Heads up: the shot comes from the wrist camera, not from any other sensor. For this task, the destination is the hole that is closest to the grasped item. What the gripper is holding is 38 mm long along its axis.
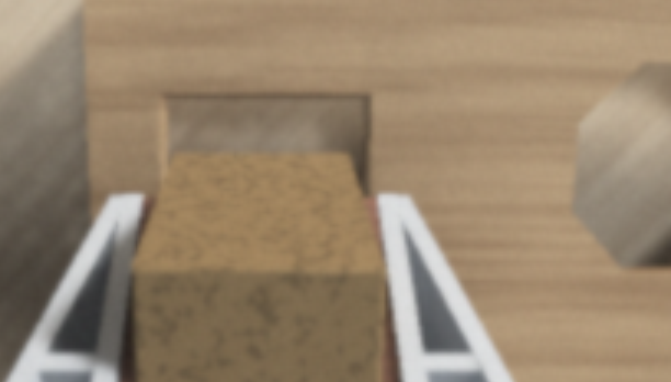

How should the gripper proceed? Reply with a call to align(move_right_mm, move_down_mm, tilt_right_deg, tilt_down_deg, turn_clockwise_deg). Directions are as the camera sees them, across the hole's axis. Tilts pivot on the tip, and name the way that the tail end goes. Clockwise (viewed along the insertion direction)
align(0.5, 1.1, 0, 0, 0)
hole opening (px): (265, 163)
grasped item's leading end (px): (261, 197)
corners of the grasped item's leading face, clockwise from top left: (174, 152), (348, 152), (345, 242), (176, 241)
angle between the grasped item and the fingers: 23 deg
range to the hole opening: 13.2 cm
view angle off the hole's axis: 13 deg
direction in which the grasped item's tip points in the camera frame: [0.01, -0.35, 0.94]
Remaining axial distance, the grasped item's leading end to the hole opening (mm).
Can't tell exactly when looking along the axis: roughly 11 to 26 mm. A look from the side would help.
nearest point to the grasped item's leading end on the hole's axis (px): (265, 207)
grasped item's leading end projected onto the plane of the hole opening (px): (261, 155)
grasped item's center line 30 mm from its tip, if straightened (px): (260, 297)
